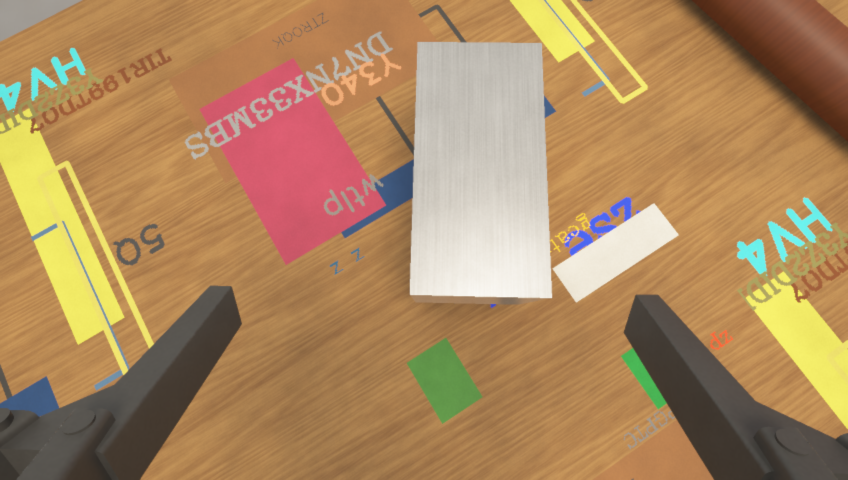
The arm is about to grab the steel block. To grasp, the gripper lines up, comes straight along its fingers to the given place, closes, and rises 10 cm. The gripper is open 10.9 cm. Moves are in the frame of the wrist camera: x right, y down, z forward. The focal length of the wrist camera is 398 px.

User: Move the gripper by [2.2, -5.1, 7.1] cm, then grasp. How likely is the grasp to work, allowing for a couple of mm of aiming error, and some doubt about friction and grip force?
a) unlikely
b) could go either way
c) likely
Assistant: b

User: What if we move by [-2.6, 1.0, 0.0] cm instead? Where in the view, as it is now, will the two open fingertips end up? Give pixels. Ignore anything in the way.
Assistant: [143, 341] and [533, 350]

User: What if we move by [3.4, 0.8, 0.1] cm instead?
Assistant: [360, 332] and [752, 341]

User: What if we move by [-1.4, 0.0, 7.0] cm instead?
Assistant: [277, 280] and [517, 285]

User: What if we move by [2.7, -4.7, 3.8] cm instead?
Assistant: [355, 164] and [648, 168]
